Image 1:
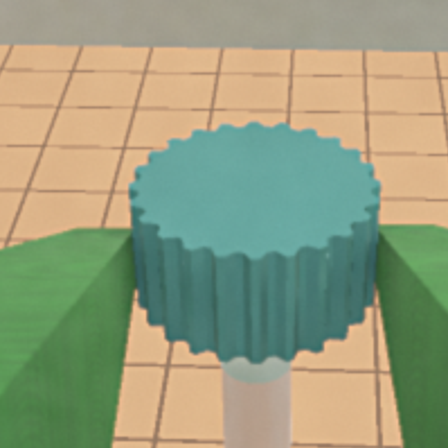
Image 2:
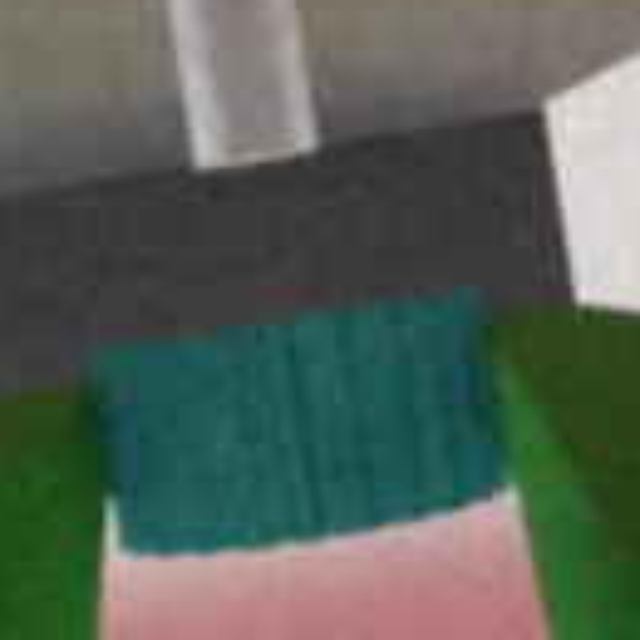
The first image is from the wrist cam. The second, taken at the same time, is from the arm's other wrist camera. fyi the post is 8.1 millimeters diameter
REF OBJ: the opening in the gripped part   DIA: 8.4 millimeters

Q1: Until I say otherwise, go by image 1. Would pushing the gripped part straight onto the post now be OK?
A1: Yes. It's lined up and straight, so slide it straight on.
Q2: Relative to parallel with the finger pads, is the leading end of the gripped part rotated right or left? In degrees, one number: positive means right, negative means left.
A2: 0
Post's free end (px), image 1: (256, 359)
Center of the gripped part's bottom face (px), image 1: (255, 285)
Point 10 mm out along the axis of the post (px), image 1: (255, 289)
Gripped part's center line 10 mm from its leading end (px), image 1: (254, 209)
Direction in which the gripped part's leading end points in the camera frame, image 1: [0.01, 0.81, 0.59]
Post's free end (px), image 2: (257, 158)
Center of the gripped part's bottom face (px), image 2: (283, 318)
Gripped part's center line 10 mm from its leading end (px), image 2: (308, 470)
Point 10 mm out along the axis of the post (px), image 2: (281, 310)
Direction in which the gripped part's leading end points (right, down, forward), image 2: [-0.16, -0.99, -0.05]
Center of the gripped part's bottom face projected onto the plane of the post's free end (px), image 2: (257, 158)
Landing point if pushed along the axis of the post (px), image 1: (256, 359)
